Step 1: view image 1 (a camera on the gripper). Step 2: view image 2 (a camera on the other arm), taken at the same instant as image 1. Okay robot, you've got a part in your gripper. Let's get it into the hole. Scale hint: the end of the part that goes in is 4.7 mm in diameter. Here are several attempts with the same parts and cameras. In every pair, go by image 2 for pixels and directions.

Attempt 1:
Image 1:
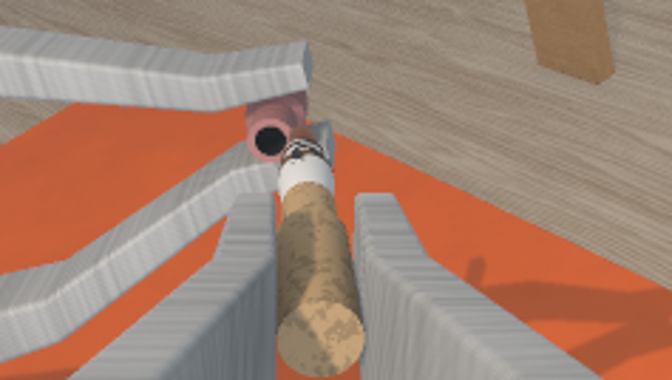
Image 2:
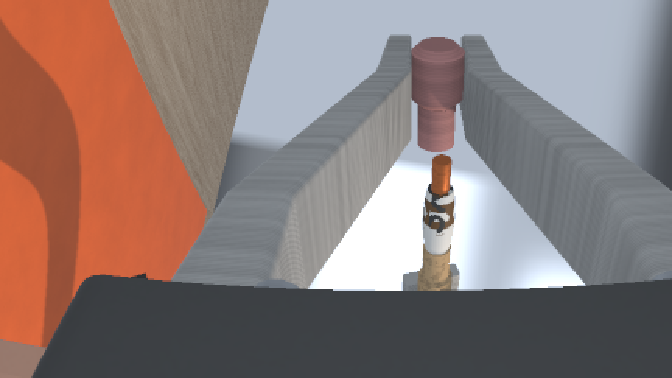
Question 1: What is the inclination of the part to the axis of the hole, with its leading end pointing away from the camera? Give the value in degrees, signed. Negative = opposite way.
-4
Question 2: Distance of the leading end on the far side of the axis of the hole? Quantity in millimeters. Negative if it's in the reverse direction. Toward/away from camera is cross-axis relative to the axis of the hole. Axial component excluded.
6.8
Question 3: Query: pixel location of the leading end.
[442, 159]
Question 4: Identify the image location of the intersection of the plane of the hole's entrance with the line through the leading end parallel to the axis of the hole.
[443, 127]
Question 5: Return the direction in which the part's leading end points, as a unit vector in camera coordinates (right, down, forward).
[0.02, -0.86, -0.51]

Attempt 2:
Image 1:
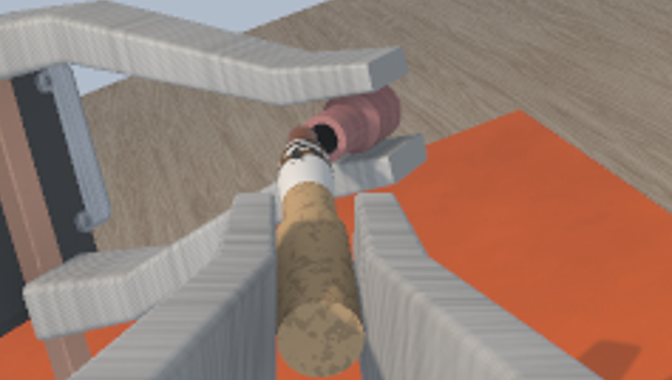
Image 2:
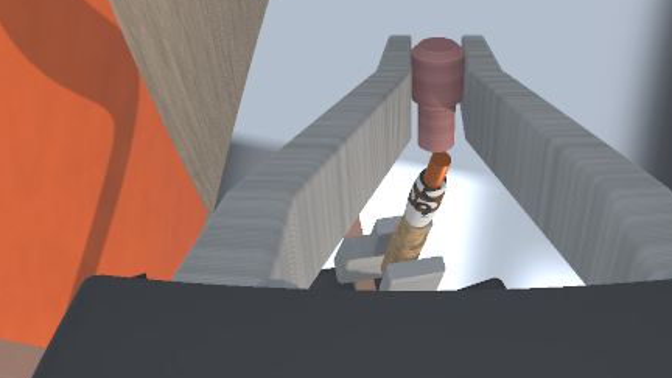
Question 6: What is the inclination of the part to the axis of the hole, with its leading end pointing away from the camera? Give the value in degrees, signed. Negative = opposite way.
-25
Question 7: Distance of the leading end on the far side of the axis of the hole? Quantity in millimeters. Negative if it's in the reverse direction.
-2.1
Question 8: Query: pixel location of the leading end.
[441, 158]
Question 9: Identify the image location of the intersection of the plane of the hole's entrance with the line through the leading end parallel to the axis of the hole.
[441, 147]
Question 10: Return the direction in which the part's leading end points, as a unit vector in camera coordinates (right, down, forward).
[0.17, -0.61, -0.78]

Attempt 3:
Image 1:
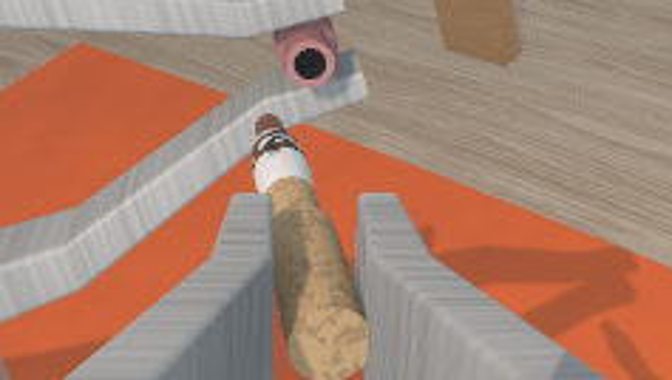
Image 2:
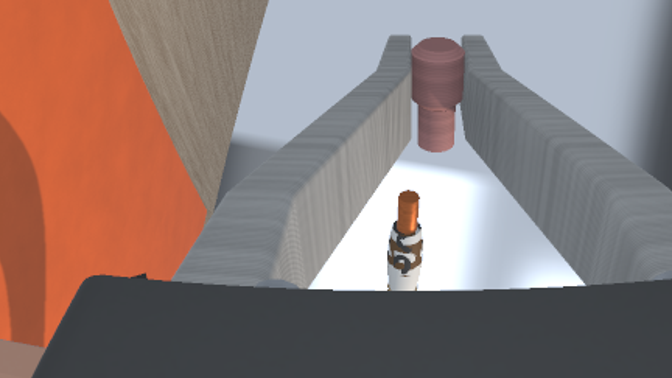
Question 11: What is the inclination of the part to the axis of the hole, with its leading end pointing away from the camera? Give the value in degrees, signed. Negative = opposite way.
-4
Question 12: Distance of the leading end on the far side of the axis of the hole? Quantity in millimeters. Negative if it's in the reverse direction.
-9.4
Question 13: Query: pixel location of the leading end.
[409, 196]
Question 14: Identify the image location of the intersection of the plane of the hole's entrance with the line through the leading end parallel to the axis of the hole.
[409, 165]
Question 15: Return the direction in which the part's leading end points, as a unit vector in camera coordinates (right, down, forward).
[0.06, -0.86, -0.50]
